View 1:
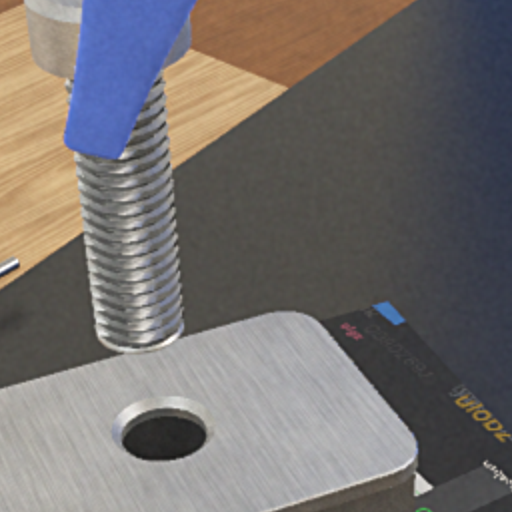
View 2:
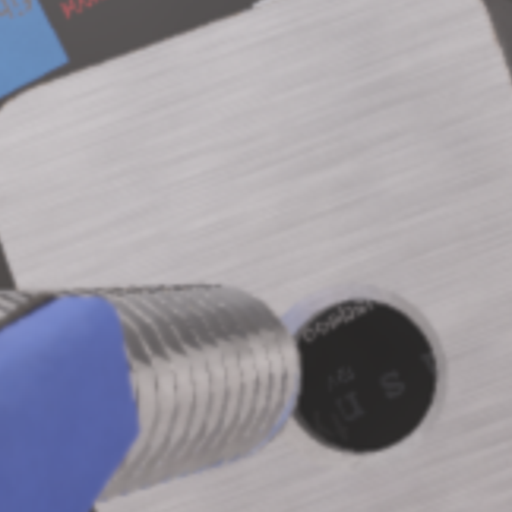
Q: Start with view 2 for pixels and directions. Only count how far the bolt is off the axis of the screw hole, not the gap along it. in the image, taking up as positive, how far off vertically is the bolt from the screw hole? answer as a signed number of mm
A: +3.4 mm
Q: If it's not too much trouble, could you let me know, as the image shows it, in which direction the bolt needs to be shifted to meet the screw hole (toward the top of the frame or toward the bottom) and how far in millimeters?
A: Toward the bottom of the frame, 3.4 mm
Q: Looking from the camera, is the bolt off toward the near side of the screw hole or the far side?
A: Far side
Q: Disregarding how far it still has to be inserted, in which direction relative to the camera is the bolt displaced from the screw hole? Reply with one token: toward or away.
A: away
